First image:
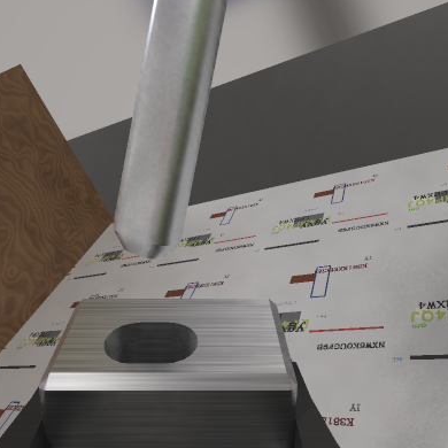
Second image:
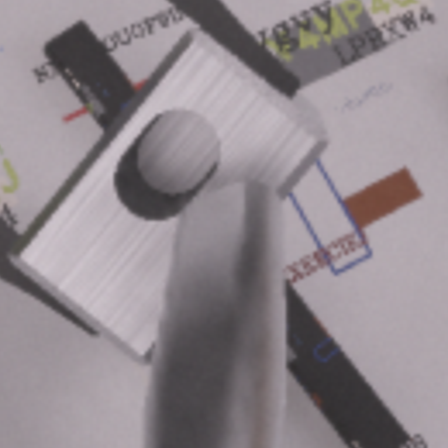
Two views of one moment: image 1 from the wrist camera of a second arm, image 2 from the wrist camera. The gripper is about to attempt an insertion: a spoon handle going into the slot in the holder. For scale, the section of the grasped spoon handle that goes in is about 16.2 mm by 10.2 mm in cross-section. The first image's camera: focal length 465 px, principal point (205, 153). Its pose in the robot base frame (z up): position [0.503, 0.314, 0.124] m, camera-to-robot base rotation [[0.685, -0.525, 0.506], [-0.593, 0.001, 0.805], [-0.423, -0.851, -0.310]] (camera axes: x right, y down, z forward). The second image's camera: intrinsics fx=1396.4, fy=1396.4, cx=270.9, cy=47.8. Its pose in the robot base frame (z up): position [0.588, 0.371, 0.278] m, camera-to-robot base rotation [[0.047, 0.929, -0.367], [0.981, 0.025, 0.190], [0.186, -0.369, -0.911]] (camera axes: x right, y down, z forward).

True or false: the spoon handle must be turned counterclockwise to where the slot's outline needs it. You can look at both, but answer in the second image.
True
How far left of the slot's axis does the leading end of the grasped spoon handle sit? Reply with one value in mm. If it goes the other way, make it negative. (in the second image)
-10.7
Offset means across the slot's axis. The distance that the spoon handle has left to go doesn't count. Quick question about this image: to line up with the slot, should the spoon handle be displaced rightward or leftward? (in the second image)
It should be displaced leftward.
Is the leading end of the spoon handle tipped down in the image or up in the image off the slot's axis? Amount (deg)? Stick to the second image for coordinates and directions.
14° up
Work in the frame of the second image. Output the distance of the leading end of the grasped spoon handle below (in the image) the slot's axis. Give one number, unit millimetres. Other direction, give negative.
5.3
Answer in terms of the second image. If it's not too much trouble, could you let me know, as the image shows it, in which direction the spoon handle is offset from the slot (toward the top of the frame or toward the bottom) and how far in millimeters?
Toward the bottom of the frame, 5.3 mm
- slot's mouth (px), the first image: (151, 341)
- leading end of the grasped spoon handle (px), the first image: (143, 251)
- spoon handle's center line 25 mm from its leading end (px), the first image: (164, 140)
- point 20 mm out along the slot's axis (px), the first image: (148, 252)
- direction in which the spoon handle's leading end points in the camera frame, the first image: [-0.19, 0.98, 0.08]
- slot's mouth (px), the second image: (167, 165)
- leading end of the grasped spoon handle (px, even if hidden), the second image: (231, 210)
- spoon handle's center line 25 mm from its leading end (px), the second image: (224, 282)
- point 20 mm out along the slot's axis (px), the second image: (155, 179)
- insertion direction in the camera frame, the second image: [0.01, -0.02, 1.00]
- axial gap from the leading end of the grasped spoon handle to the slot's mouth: 14.4 mm
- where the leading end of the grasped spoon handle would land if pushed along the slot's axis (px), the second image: (234, 198)
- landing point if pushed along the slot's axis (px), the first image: (145, 309)
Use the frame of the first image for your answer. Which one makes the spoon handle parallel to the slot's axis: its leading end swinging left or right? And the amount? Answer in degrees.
12° right
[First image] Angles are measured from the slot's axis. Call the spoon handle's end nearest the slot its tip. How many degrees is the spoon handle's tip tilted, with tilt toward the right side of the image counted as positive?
-12°
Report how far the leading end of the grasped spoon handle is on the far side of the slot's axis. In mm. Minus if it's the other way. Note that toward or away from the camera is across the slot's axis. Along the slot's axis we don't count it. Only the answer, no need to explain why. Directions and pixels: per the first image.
11.9
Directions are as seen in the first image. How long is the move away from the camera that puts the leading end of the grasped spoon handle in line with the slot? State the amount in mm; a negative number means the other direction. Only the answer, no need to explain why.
-11.9
